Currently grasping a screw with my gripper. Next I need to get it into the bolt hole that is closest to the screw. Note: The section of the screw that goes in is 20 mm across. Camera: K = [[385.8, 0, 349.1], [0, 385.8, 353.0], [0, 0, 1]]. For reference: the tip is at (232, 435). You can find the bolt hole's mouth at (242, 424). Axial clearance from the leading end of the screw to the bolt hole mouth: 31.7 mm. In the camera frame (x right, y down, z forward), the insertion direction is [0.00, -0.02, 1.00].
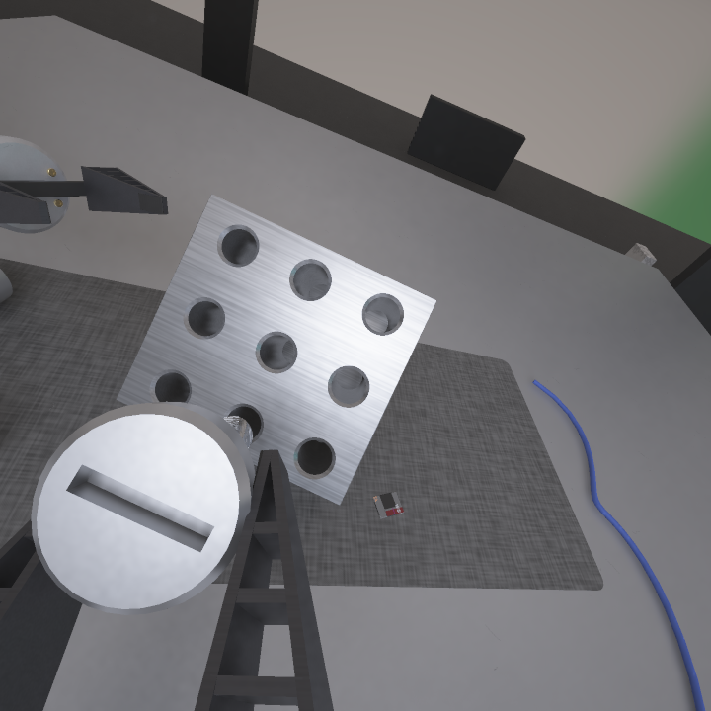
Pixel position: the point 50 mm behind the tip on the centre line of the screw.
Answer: (214, 450)
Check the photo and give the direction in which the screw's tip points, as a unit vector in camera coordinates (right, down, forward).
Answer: [-0.16, 0.10, 0.98]
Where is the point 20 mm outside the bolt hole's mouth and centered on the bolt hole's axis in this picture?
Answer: (231, 432)
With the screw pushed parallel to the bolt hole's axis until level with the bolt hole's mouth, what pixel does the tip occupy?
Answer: (249, 423)
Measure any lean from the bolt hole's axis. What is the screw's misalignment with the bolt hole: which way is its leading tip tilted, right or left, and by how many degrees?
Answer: Left, 10 degrees
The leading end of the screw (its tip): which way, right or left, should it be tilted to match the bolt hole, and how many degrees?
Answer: Right, 10°
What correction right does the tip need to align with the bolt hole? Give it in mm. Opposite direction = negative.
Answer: -4.0
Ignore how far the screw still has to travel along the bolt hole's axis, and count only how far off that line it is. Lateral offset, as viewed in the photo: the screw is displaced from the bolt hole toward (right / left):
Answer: Right
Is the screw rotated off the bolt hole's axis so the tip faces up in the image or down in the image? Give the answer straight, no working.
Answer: Down
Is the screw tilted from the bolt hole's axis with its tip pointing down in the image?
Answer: Yes
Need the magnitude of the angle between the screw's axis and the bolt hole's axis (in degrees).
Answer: 12°
